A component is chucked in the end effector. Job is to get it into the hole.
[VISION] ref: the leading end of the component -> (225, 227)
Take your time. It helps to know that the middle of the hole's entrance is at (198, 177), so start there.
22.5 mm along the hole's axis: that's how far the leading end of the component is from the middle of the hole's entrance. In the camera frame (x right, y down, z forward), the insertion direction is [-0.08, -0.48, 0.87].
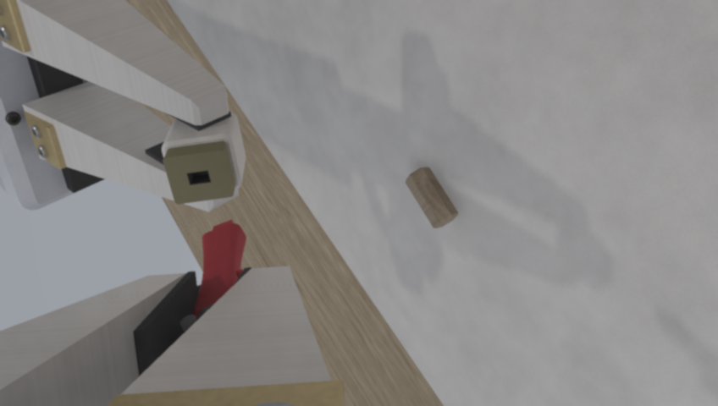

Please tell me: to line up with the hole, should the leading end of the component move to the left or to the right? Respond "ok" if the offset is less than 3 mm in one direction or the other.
Left
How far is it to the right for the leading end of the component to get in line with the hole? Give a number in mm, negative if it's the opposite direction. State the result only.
-8.7
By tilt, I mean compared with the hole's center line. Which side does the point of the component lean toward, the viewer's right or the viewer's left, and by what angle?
The viewer's left, 3°
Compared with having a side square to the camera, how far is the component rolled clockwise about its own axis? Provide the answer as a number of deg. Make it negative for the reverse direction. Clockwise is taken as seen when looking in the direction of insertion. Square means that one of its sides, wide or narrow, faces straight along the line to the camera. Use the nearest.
-29
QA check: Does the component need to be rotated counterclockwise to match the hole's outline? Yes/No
No
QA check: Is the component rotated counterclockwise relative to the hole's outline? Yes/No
Yes
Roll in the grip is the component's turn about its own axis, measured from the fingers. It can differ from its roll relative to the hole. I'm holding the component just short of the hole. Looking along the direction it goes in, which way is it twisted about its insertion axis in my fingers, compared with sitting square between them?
Counterclockwise
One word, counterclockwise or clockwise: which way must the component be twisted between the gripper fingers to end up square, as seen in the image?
clockwise
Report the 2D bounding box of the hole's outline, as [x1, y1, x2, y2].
[187, 171, 210, 184]
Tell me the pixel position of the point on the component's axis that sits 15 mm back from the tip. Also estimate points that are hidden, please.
(222, 265)
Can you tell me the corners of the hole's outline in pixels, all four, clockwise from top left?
(187, 173), (207, 171), (210, 181), (190, 184)
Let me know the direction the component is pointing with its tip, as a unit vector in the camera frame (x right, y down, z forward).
[-0.14, -0.50, 0.86]
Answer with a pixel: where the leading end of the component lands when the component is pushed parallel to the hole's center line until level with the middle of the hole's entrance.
(233, 181)
